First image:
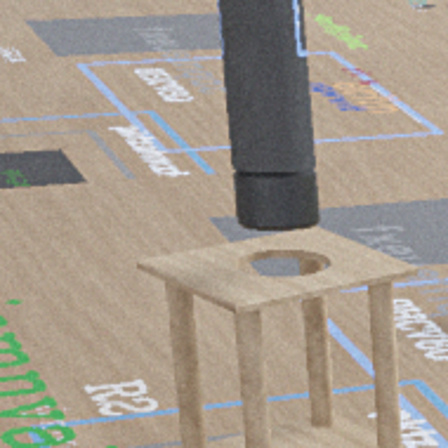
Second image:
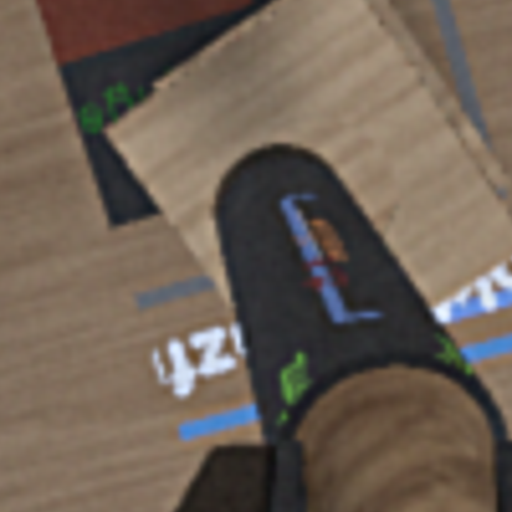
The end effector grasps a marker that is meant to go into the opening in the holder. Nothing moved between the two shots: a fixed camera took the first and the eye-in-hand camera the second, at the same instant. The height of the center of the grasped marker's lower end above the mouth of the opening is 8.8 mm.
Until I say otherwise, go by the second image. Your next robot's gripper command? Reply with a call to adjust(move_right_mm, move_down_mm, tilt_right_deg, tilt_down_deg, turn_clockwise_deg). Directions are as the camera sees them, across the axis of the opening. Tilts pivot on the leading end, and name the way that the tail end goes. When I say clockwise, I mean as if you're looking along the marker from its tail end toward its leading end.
adjust(4.3, 0.0, -9, 1, 0)
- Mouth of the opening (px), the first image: (283, 263)
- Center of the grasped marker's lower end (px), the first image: (279, 226)
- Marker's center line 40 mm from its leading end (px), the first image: (261, 15)
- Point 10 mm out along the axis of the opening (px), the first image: (279, 214)
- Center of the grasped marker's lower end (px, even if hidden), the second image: (280, 209)
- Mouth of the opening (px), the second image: (320, 194)
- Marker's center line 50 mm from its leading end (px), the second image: (329, 322)
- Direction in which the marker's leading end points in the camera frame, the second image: [-0.13, -0.30, 0.95]
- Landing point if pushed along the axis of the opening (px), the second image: (285, 194)
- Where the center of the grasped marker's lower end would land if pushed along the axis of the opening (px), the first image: (282, 269)
